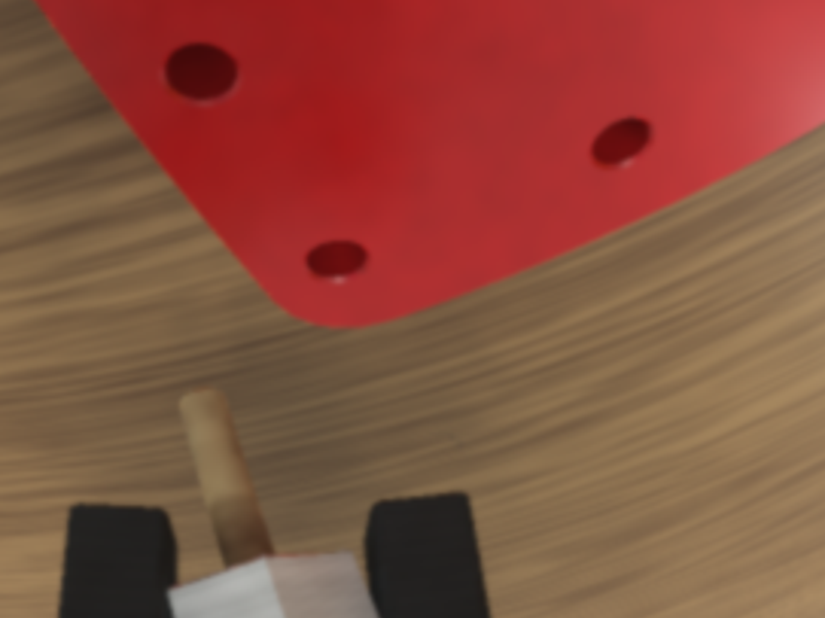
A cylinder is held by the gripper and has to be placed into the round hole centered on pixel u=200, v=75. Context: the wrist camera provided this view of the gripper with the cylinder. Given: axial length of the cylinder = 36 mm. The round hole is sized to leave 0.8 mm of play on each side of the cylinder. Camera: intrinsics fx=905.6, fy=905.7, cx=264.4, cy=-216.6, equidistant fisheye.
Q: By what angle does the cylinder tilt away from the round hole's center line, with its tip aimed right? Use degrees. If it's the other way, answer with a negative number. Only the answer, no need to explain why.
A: -14

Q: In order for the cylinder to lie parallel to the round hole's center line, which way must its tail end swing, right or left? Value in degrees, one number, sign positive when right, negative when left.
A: -14

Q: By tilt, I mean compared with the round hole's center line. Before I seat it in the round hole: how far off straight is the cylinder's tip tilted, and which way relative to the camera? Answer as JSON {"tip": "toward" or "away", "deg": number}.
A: {"tip": "toward", "deg": 3}

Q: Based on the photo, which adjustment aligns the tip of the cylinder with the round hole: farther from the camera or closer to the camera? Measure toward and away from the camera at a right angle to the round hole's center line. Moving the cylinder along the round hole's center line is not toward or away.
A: Closer

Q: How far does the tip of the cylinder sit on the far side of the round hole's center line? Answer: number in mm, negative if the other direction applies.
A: 41.3
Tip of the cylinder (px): (200, 395)
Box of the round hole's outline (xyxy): [164, 46, 237, 103]
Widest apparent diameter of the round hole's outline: 74 px
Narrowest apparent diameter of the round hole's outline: 57 px
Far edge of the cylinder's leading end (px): (200, 402)
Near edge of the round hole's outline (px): (201, 46)
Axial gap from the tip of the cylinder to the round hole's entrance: 9.4 mm
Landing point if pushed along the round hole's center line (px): (202, 332)
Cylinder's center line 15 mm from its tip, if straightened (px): (197, 507)
